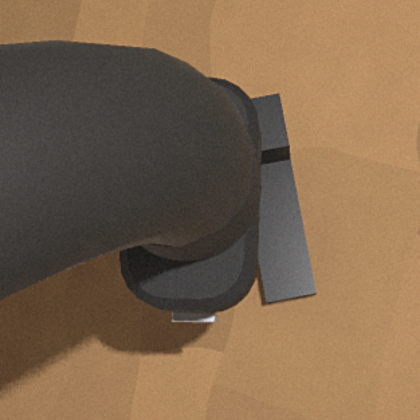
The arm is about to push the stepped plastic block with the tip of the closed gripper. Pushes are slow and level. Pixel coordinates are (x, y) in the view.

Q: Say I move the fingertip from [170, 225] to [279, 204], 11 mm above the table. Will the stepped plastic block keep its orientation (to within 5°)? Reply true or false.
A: false
